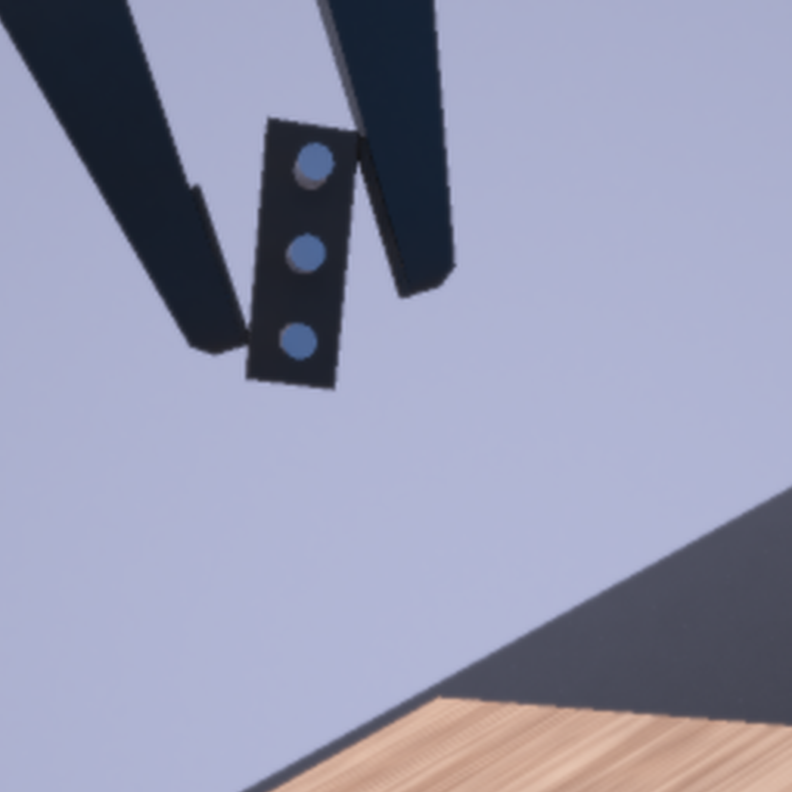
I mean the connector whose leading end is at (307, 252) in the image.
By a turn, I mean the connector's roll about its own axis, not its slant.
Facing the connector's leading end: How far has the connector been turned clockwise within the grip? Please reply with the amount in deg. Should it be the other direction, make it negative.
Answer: +24
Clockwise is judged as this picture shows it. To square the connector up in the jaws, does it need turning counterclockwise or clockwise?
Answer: Counterclockwise
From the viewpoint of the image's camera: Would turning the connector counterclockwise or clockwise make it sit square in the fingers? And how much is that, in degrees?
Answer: Counterclockwise, 24°
